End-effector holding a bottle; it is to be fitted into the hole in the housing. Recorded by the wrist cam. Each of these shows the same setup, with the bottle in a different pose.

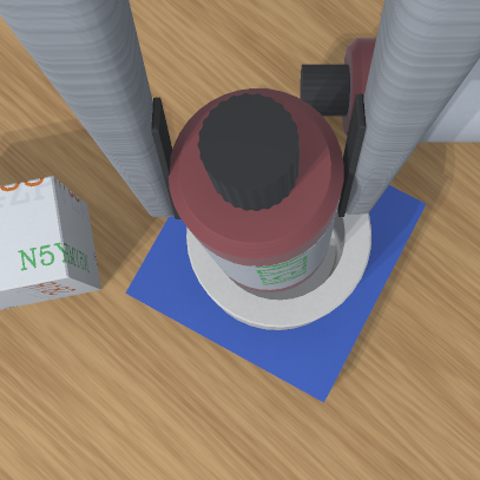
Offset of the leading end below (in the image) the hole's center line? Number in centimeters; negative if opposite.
+0.02
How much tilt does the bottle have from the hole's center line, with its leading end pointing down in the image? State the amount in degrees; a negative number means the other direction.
+1.2
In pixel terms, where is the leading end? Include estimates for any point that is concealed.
(270, 234)
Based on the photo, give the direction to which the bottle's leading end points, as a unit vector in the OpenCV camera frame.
[0.08, 0.17, 0.98]

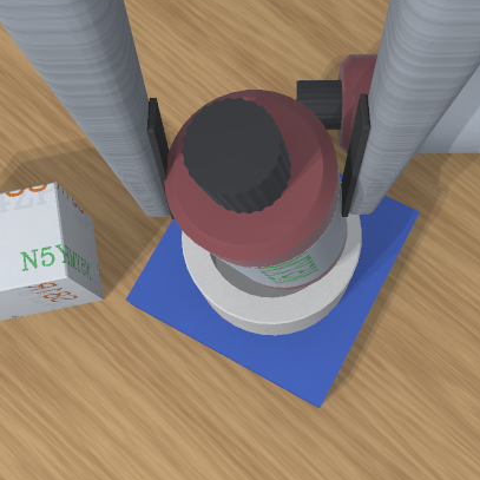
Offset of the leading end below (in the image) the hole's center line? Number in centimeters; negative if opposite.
+0.08
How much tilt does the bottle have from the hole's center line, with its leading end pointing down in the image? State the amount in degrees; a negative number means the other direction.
-5.0
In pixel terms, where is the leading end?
(287, 231)
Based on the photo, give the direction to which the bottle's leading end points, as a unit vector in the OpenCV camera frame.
[0.18, 0.15, 0.97]
